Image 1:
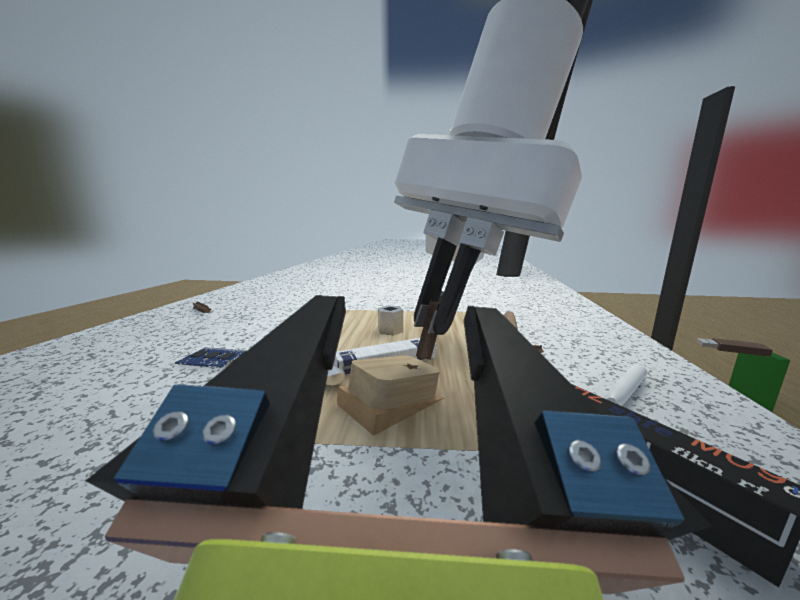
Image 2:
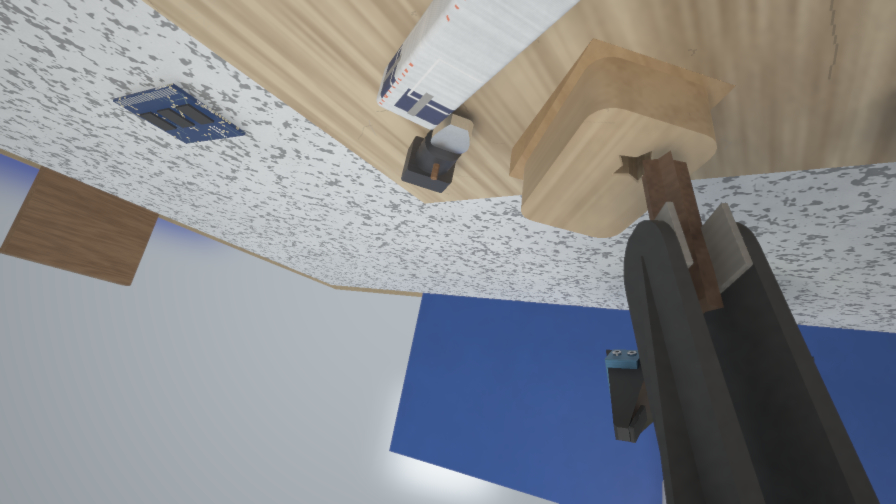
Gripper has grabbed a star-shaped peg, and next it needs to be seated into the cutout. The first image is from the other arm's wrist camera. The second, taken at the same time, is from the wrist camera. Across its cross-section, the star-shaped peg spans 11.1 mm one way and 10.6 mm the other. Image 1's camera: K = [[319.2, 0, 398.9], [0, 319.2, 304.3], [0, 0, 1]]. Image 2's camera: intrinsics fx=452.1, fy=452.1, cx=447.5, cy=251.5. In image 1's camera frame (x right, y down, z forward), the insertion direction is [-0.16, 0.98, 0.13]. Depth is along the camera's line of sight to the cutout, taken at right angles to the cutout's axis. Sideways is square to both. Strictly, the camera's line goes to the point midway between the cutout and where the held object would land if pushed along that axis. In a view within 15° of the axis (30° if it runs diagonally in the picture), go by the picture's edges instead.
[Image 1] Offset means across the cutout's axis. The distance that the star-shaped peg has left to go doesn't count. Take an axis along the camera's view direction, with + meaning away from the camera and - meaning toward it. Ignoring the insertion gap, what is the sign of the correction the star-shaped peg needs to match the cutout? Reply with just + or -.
-
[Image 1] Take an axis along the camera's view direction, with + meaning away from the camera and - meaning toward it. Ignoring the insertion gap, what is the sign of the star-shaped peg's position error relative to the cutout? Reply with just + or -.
+
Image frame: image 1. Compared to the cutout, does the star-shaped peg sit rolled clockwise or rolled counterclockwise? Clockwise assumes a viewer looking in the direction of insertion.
counterclockwise
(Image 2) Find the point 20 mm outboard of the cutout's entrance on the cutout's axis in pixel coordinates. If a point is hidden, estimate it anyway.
(641, 226)
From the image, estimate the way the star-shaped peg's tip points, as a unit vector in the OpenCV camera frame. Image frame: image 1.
[-0.24, 0.96, 0.14]
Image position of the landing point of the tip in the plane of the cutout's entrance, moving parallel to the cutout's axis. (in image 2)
(659, 147)
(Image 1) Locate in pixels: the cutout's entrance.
(411, 366)
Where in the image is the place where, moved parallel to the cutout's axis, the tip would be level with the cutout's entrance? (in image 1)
(421, 365)
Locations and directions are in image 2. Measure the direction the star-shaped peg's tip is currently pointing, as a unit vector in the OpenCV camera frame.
[0.07, -0.86, 0.51]
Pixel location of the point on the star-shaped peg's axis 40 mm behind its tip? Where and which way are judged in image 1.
(437, 303)
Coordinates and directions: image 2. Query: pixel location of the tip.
(661, 166)
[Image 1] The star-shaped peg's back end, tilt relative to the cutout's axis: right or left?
right
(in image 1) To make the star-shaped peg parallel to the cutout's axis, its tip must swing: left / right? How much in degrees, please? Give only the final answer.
right, 5°
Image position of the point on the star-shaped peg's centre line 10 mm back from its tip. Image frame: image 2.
(668, 196)
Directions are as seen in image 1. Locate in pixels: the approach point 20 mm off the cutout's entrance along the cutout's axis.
(416, 338)
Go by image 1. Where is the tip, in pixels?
(422, 357)
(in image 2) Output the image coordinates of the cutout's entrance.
(637, 166)
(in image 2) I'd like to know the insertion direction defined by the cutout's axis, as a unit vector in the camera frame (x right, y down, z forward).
[0.14, -0.87, 0.48]
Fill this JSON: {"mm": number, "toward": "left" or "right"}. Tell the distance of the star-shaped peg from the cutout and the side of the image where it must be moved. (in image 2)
{"mm": 6.0, "toward": "left"}
